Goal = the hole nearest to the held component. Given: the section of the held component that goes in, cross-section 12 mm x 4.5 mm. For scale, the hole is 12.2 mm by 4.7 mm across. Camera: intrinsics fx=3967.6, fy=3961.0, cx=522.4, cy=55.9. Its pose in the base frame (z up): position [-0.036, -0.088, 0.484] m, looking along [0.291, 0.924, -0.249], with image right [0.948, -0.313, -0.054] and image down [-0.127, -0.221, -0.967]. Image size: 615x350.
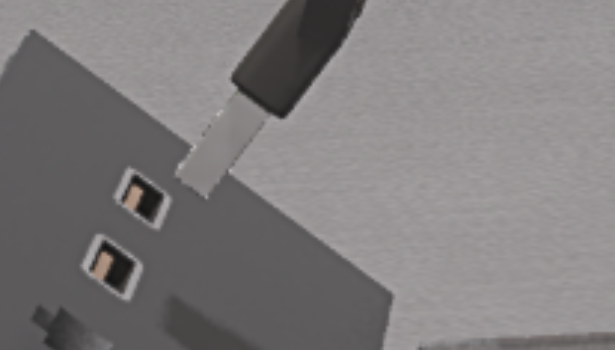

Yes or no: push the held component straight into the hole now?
No. Tilt the held component's rear end 10 degrees closer to the camera, pivoting on its leading end. Twist it 4 degrees counterclockwise, as seen from its rear end. Move the held component 1 mm left. Then push it straight in.
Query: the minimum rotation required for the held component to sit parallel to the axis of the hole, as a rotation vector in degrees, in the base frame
[7, -3, -7]
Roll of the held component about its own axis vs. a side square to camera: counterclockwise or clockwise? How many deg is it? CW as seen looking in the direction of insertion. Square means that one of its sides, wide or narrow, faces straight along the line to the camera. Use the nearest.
1 degree counterclockwise
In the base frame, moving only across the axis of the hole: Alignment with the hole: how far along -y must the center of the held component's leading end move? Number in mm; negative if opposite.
0
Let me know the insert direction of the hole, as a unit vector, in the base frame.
[-0.61, 0.22, -0.76]
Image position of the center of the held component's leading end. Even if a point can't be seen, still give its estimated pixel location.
x=192, y=182
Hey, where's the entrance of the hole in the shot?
x=112, y=267
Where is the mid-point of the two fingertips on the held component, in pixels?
x=329, y=24
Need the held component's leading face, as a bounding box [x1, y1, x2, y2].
[172, 165, 211, 201]
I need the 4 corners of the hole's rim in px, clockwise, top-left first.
x=103, y=238, x=136, y=262, x=122, y=296, x=87, y=271
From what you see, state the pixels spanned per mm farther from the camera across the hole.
2.9
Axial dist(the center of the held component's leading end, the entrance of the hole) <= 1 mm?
no
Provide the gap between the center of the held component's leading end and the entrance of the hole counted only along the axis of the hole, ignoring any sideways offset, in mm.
13
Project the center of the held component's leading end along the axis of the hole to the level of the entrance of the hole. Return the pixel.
x=121, y=273
